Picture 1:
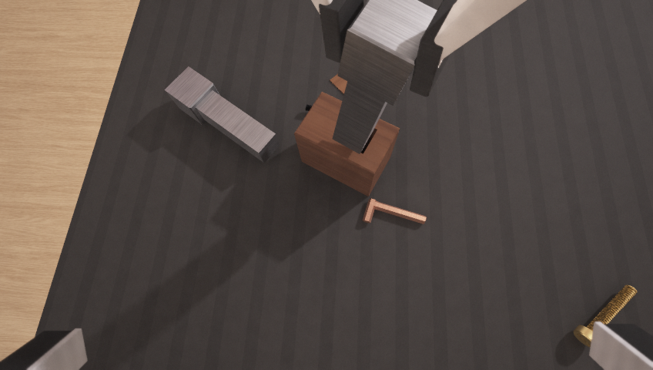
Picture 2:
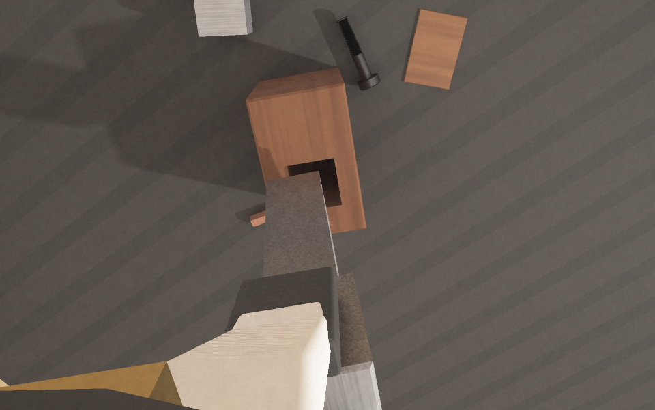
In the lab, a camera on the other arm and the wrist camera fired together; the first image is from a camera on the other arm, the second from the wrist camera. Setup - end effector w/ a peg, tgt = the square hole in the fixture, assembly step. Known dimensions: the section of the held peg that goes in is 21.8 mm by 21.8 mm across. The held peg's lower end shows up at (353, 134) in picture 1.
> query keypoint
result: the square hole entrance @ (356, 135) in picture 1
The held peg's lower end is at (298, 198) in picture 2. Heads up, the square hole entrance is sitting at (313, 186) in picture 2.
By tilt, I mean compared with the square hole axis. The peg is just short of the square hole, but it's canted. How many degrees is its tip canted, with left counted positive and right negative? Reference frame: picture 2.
+4°

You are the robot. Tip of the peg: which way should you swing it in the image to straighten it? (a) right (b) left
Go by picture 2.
a

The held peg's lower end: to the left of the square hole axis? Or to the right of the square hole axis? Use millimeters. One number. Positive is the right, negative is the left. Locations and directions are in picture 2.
-6

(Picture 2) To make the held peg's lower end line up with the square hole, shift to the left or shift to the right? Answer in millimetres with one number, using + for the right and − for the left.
+6

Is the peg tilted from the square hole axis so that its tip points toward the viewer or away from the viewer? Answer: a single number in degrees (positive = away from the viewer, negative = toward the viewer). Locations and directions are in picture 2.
-7

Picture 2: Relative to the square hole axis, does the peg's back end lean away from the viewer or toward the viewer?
Away

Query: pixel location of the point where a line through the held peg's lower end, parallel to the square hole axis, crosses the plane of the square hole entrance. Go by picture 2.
(298, 188)

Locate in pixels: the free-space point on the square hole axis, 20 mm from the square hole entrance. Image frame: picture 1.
(358, 121)

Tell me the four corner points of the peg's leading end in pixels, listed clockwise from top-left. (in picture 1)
(346, 115), (373, 129), (359, 154), (332, 139)

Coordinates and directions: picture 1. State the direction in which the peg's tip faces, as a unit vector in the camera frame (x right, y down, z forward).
[-0.10, 0.30, 0.95]

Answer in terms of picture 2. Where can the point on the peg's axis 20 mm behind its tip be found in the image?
(300, 223)

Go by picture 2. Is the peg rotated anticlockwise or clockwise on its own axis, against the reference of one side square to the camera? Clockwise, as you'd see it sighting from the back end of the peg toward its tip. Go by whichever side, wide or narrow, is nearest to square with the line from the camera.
Anticlockwise

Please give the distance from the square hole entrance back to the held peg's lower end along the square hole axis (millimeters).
12

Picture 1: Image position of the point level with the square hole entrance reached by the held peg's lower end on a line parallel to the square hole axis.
(352, 141)

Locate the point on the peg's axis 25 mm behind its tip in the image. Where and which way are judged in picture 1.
(359, 117)

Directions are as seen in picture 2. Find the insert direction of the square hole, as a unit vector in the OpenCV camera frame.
[-0.03, -0.39, 0.92]

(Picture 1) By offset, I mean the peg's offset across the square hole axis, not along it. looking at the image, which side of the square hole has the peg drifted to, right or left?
left
